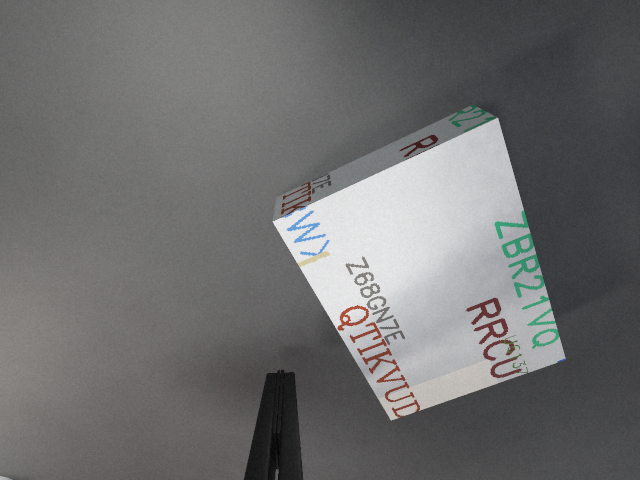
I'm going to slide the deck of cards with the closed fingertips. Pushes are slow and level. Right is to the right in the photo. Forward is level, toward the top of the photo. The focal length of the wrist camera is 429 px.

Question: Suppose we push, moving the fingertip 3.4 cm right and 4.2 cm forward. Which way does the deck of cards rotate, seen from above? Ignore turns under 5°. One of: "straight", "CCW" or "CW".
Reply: CW
